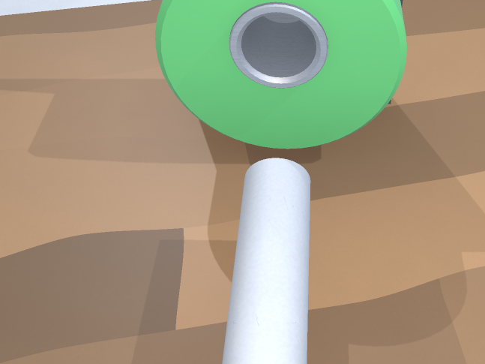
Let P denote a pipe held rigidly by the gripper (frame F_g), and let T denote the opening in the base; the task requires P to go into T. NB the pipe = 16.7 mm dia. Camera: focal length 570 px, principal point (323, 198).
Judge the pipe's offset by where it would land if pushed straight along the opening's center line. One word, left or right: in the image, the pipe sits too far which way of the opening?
right
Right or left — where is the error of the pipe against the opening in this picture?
Right
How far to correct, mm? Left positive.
2.4 mm
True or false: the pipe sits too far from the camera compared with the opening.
True
